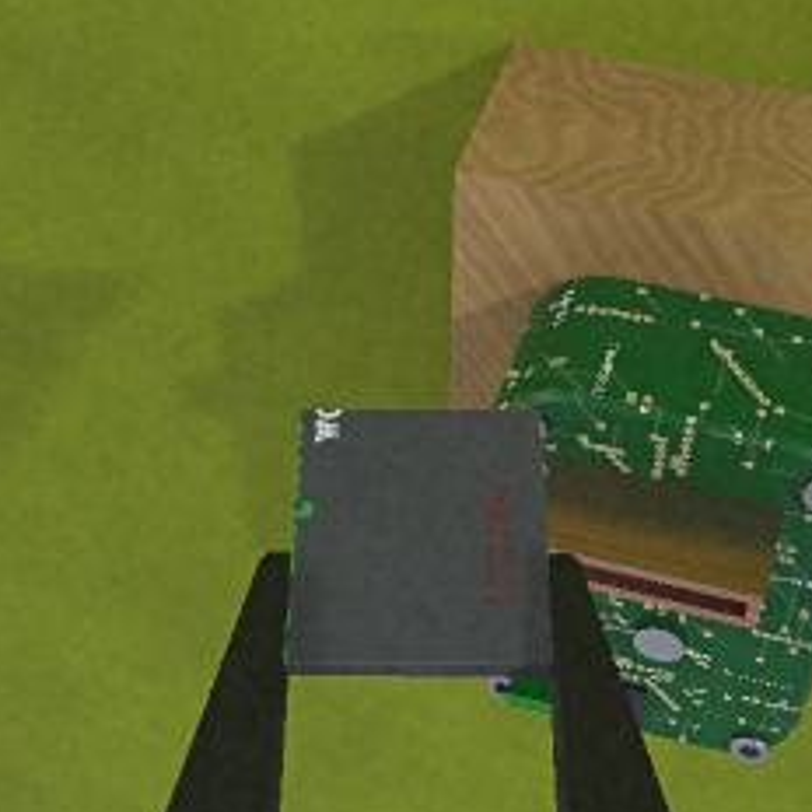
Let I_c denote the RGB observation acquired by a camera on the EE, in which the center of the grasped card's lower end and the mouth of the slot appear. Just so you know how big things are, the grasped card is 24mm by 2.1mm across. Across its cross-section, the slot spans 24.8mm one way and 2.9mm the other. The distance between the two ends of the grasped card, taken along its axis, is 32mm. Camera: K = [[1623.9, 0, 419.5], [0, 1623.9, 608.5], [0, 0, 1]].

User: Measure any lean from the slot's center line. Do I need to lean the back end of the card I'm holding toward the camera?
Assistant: No.

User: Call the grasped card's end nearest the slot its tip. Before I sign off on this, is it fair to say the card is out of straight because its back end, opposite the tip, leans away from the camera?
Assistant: No

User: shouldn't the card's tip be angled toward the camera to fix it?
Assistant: yes

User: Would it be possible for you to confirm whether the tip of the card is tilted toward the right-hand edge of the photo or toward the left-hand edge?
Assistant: It is tilted toward the left-hand edge.

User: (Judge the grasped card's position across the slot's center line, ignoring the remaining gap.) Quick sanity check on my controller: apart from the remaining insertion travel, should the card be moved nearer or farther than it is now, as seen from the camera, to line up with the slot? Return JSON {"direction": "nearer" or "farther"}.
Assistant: {"direction": "farther"}

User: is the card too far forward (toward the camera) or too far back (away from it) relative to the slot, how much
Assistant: too far forward, 23 mm

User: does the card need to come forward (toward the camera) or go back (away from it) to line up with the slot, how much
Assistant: back, 23 mm

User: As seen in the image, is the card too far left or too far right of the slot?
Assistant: Too far left

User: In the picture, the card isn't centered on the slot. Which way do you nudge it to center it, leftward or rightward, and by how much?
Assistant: Rightward, 28 mm

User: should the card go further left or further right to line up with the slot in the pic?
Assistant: further right
